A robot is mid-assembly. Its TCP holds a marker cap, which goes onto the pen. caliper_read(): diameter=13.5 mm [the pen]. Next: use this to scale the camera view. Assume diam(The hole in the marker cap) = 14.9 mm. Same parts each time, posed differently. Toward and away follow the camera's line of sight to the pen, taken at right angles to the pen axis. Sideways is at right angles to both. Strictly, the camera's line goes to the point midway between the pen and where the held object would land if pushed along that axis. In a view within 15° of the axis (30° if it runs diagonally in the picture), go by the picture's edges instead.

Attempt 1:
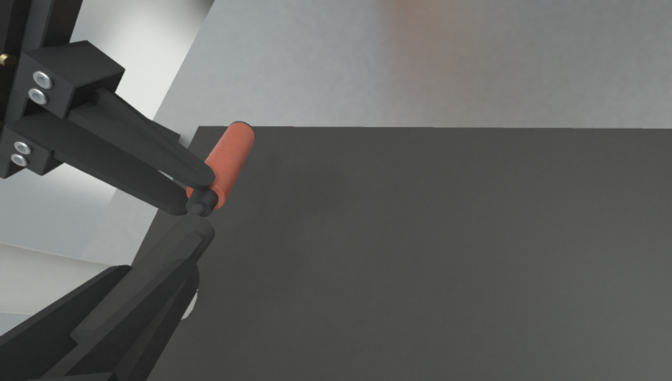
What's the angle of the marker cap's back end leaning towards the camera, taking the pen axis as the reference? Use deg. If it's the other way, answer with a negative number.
2
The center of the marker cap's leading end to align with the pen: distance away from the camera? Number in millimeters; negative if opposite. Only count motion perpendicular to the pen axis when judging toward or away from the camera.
-2.3
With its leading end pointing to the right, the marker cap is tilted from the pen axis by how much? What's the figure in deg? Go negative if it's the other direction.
9
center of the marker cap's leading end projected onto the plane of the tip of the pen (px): (199, 223)
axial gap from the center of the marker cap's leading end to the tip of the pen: 3.4 mm

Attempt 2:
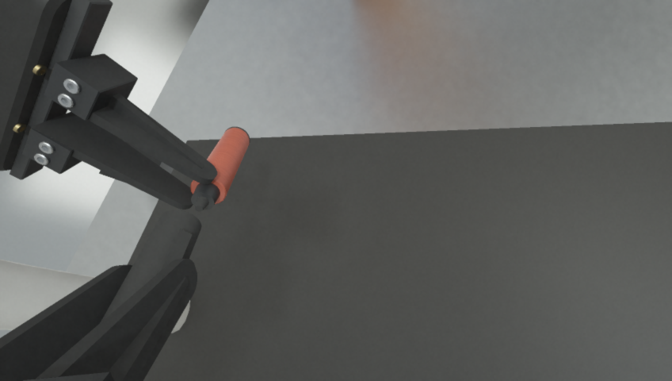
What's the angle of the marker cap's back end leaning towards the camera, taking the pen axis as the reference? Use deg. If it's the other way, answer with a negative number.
-5
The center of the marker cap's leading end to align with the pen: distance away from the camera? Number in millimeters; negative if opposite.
4.5
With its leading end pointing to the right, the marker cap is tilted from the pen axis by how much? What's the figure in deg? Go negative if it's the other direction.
-4
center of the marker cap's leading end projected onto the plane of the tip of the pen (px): (194, 200)
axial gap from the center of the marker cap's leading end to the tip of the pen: 17.8 mm

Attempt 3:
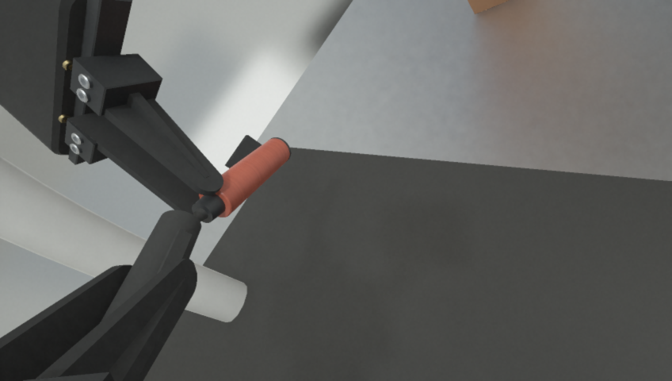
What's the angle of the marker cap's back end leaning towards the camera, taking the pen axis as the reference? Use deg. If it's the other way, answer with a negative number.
11
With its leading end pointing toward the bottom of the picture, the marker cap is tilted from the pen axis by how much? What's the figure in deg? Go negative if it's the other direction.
-21
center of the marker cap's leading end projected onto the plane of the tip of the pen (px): (188, 216)
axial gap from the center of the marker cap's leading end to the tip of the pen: 4.8 mm

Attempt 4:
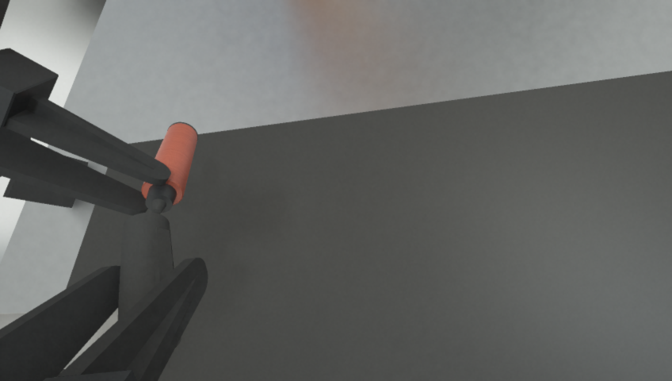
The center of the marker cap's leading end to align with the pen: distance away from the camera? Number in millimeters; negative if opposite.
2.0
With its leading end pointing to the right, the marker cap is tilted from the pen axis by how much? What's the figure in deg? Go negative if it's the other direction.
-13
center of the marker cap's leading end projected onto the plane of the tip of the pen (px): (153, 208)
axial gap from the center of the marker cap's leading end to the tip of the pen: 13.2 mm

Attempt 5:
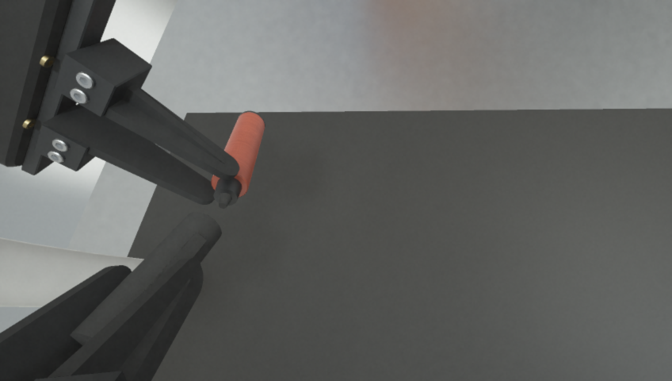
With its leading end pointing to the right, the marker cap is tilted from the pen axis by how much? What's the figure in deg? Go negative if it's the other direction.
16
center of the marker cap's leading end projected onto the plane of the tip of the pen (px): (212, 205)
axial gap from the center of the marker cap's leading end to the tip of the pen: 14.1 mm
